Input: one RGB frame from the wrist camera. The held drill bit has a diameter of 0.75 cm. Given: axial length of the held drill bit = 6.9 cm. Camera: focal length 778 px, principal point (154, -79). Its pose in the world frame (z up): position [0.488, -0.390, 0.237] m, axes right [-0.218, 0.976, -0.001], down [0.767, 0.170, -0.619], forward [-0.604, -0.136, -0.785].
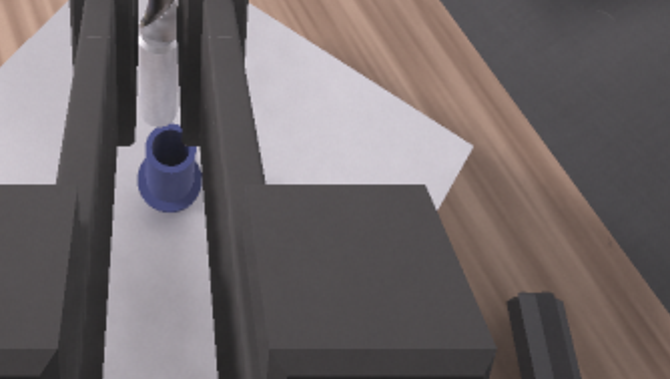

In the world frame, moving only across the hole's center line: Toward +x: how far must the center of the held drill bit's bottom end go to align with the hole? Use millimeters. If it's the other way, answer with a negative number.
1.5

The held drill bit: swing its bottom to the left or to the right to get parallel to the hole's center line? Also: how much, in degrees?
0 deg

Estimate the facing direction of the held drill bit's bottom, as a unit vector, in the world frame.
[0.00, 0.00, -1.00]

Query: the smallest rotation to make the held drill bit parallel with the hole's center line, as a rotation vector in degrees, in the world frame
[0, 0, 0]

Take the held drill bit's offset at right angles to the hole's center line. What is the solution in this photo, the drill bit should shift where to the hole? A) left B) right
B

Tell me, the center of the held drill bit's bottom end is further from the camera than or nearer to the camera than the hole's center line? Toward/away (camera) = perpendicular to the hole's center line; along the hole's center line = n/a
Further

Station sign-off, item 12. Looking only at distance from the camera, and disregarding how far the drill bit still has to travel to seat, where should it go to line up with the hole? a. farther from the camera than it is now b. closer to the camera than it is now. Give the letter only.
b
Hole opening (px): (170, 147)
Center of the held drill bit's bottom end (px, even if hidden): (158, 111)
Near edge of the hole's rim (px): (170, 166)
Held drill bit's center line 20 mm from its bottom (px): (158, 63)
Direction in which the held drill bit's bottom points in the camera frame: [0.00, 0.62, 0.78]
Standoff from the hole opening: 13.6 mm
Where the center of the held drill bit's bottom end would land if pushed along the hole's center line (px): (158, 138)
